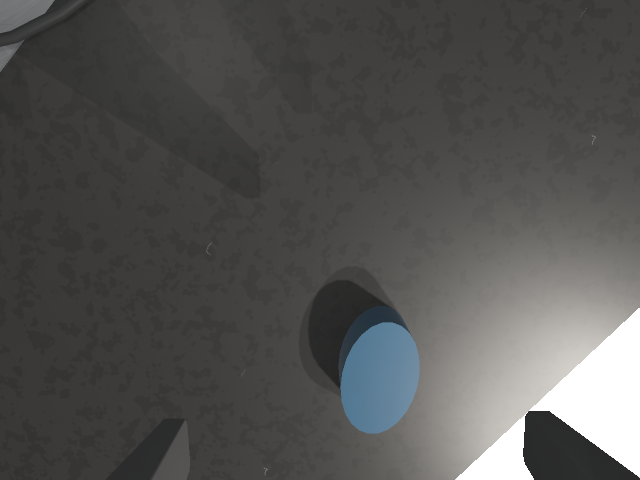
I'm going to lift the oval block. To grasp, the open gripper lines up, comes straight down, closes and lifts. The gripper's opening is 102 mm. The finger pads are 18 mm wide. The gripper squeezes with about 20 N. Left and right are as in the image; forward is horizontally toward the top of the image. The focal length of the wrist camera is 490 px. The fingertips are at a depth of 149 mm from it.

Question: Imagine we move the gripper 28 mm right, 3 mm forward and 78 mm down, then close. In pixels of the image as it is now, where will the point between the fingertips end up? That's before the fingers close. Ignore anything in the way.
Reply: (403, 332)

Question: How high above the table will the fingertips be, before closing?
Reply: 29 mm

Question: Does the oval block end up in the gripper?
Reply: No.

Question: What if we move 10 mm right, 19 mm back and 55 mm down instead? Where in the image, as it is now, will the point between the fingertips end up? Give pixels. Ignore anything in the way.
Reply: (370, 403)

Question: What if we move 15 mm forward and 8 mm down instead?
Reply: (353, 380)
